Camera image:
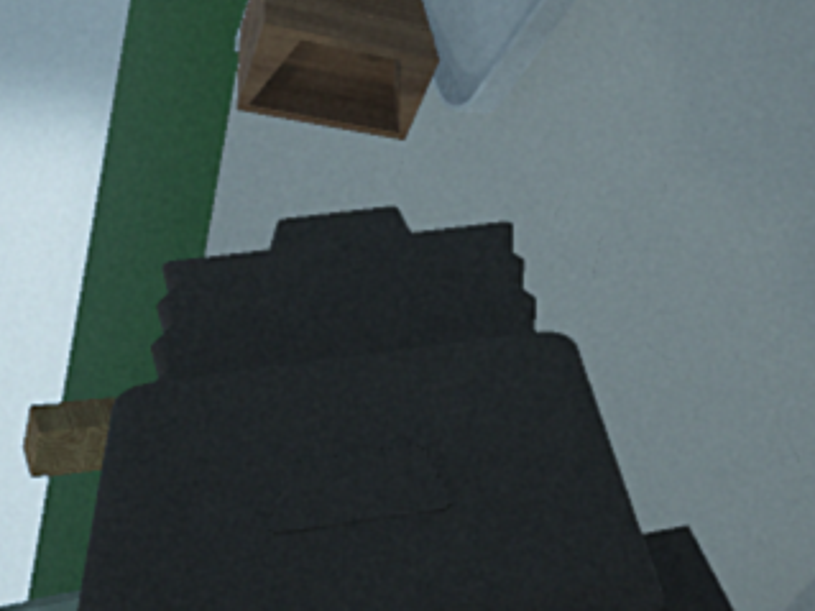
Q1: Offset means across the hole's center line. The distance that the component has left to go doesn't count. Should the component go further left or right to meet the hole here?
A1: right

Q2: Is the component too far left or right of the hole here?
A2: left

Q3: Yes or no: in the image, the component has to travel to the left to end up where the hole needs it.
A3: No

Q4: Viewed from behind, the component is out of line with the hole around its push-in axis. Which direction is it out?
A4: Counterclockwise

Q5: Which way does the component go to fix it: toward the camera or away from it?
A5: Toward the camera, 6.4 mm.

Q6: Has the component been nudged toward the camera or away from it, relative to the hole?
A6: Away from it
